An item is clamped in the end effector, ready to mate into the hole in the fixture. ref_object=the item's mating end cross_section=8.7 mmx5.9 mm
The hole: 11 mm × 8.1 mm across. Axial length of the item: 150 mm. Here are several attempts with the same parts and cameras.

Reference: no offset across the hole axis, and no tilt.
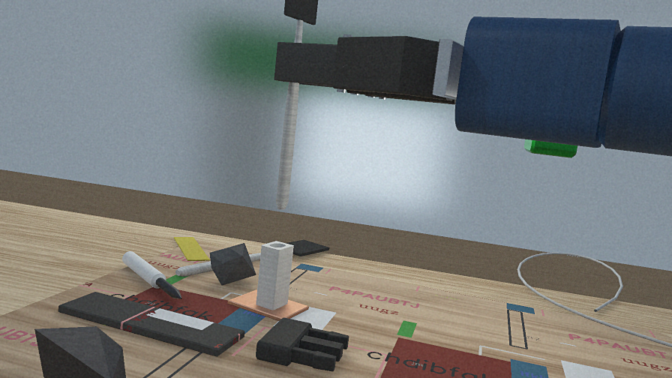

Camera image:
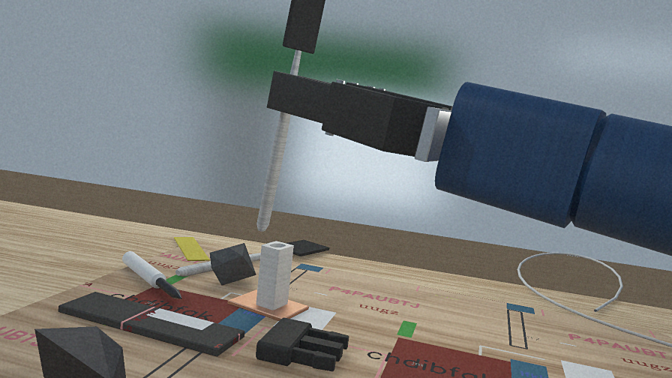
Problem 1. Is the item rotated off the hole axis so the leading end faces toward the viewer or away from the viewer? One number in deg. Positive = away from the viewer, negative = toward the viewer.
+5
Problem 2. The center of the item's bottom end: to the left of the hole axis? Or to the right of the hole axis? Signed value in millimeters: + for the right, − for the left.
-11
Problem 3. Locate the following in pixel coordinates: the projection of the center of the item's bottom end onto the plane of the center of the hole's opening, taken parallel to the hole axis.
[260, 240]
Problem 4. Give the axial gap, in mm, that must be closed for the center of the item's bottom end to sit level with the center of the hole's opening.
7 mm

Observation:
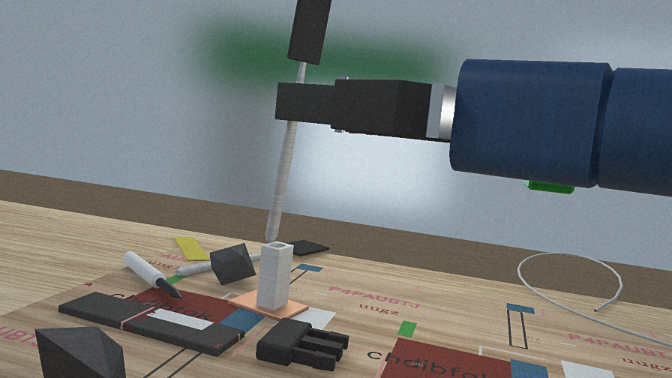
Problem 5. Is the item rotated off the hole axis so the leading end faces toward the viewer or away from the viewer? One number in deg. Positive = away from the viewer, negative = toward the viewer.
+4
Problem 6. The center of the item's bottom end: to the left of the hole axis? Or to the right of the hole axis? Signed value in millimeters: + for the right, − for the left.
-5
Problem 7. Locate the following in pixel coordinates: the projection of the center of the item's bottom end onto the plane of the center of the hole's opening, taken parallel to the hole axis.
[270, 241]
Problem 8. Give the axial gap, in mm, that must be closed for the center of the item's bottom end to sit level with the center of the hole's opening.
0 mm

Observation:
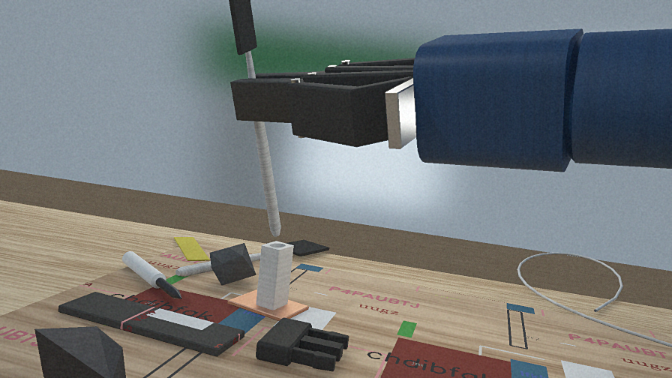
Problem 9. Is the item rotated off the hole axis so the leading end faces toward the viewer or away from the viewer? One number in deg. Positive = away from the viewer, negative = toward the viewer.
+11
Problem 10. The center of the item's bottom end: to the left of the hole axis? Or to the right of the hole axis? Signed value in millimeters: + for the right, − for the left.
-1
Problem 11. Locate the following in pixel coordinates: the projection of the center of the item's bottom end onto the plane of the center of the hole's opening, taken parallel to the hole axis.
[275, 243]
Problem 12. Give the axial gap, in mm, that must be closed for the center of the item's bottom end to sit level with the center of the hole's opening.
6 mm

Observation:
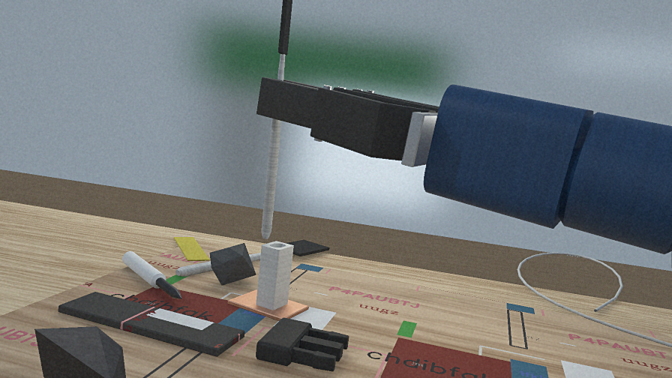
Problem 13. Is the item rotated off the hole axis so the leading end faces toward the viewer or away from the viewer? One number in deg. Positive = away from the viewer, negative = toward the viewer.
+3
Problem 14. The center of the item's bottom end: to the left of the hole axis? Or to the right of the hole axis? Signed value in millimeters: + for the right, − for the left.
-8
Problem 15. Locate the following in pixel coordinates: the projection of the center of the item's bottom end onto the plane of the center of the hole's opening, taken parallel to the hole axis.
[265, 241]
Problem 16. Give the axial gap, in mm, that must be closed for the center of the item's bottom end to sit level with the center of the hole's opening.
3 mm

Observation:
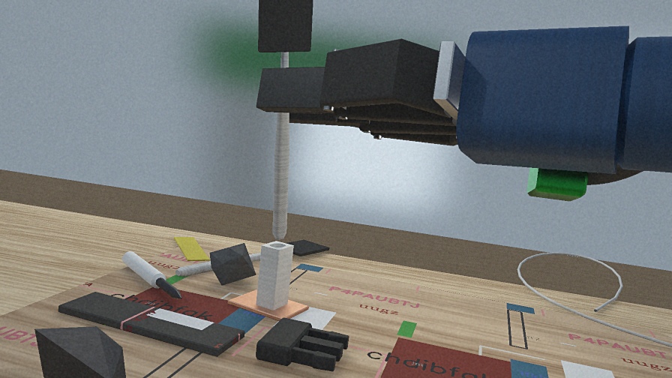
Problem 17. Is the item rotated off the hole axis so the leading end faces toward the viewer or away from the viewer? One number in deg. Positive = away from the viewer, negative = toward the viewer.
+13
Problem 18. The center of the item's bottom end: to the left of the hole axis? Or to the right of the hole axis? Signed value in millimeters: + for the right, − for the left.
+1
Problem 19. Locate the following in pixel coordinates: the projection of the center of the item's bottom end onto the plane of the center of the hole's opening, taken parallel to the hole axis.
[278, 246]
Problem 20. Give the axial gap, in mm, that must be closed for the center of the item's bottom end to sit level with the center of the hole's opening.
5 mm
